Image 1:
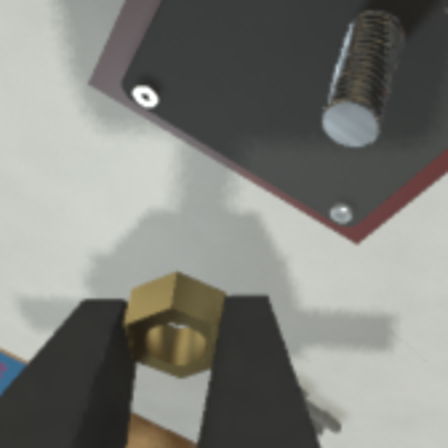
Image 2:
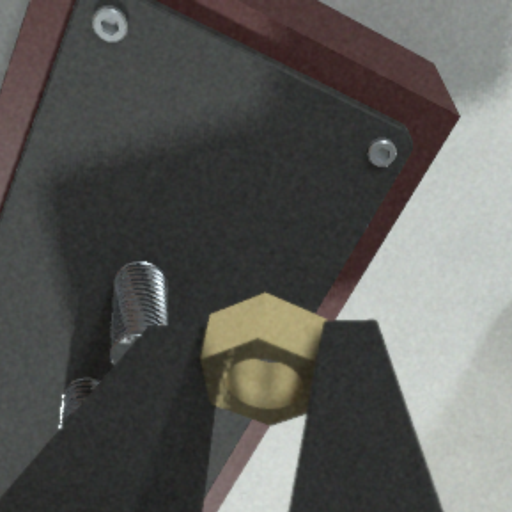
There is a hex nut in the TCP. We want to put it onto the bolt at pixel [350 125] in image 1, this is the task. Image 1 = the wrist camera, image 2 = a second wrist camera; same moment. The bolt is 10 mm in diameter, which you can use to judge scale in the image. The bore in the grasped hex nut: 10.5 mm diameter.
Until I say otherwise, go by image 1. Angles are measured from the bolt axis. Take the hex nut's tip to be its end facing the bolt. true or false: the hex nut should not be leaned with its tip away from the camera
true
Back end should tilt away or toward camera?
away
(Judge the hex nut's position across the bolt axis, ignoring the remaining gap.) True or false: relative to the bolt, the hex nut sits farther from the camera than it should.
True
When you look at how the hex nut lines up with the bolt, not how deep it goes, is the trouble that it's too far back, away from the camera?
Yes
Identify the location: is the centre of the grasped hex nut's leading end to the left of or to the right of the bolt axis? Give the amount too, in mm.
left, 16.7 mm
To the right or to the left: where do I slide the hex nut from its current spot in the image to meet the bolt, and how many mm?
To the right, 16.7 mm
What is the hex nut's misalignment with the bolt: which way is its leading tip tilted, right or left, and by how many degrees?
Left, 9 degrees
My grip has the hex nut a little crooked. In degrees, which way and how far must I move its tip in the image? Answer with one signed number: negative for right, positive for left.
-9°
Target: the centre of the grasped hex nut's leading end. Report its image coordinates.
[182, 308]
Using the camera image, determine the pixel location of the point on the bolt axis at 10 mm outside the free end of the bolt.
[337, 170]
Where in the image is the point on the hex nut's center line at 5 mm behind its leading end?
[178, 329]
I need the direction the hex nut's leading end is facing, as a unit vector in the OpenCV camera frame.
[0.01, -0.79, 0.61]
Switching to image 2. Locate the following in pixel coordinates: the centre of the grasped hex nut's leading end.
[272, 338]
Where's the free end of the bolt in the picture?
[139, 357]
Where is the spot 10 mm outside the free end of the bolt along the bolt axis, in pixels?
[137, 394]
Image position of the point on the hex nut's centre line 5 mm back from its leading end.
[267, 365]
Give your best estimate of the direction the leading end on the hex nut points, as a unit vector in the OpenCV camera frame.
[0.01, -0.79, 0.61]
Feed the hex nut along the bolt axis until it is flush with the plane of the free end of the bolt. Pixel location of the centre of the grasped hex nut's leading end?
[258, 236]
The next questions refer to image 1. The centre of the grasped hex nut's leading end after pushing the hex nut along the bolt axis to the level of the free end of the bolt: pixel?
[226, 191]
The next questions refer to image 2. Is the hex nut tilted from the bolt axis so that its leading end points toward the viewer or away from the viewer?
toward
